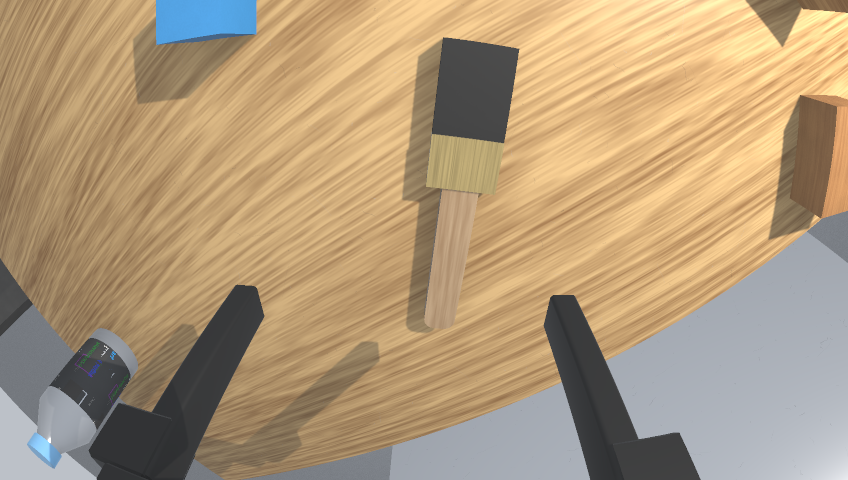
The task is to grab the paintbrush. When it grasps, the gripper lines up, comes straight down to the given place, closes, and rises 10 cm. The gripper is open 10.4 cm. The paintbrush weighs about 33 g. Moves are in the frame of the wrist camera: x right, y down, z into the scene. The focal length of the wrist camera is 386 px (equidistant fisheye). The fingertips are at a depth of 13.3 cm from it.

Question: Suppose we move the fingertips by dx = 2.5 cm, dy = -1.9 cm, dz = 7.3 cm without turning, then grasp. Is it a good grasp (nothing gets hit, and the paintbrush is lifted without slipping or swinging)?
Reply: Yes
